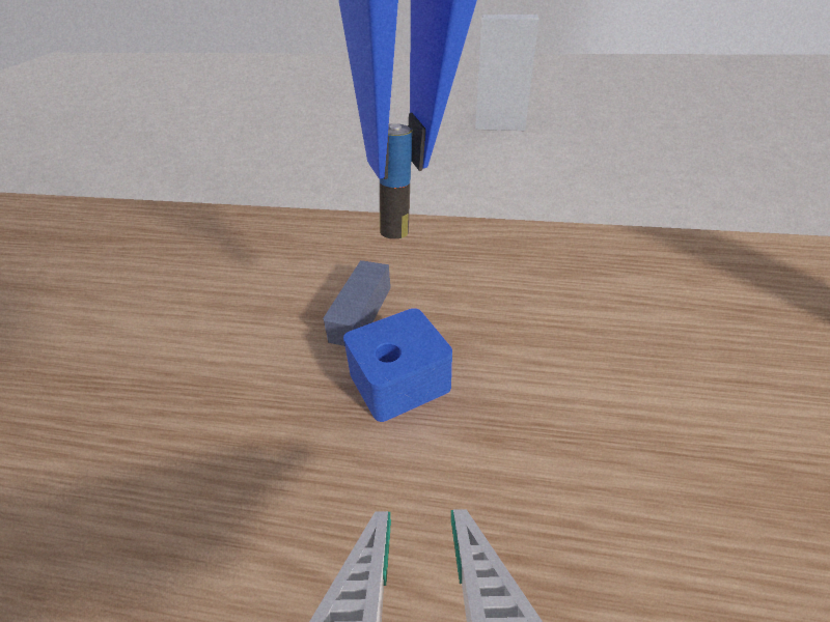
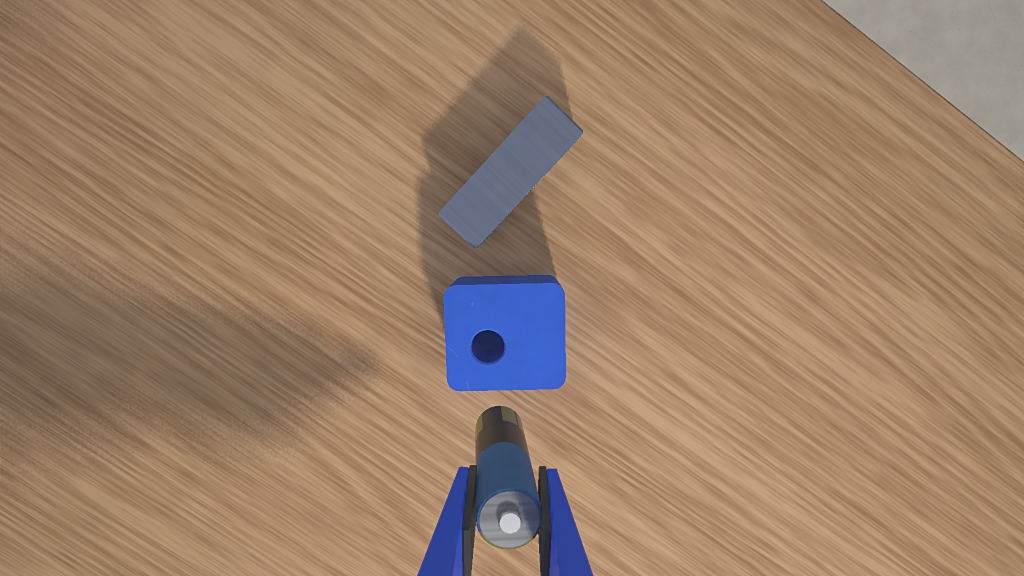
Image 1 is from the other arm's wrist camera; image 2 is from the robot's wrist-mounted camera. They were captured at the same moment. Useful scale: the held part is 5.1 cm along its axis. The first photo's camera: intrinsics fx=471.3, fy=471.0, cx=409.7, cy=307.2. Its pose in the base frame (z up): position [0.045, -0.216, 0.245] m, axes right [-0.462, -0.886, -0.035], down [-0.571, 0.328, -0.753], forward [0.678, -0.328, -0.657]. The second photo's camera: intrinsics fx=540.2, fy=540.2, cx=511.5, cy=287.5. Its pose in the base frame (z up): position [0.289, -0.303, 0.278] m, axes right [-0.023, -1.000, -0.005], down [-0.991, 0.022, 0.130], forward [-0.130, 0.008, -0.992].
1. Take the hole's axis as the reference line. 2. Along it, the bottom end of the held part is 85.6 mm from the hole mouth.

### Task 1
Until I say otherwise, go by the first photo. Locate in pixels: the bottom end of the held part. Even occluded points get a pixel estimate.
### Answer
[394, 232]
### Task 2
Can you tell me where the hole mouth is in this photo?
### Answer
[387, 352]
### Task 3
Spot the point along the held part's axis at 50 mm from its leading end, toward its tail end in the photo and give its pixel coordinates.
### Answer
[395, 128]
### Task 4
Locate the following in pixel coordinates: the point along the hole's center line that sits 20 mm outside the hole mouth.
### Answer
[385, 328]
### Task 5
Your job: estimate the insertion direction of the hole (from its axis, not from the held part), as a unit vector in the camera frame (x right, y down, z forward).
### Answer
[0.04, 0.75, 0.66]
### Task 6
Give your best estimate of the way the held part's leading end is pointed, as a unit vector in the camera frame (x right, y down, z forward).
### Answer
[-0.03, 0.77, 0.64]
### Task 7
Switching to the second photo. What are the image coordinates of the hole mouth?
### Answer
[487, 346]
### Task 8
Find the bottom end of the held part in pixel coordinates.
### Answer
[499, 427]
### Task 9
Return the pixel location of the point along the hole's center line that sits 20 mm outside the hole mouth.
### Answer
[485, 358]
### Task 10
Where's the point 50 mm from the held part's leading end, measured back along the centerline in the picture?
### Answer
[509, 519]
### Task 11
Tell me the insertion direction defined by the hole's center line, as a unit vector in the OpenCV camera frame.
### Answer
[0.01, -0.13, 0.99]
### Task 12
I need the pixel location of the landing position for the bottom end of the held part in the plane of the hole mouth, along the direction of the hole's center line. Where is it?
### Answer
[504, 356]
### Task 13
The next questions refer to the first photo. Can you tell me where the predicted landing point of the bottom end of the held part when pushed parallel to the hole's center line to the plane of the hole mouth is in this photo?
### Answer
[402, 352]
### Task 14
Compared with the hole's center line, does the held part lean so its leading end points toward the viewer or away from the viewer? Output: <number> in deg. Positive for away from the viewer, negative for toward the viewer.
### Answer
-1
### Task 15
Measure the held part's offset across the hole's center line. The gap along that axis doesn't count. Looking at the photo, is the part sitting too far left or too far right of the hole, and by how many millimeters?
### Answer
Too far right, 8.7 mm
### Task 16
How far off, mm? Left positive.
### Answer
-8.7 mm
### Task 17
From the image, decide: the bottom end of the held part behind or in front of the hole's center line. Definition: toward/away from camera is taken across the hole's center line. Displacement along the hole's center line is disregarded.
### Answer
In front
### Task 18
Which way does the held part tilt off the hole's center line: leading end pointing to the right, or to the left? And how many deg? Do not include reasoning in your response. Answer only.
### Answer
Left, 4°
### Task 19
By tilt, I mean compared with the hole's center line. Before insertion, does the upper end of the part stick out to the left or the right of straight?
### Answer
right
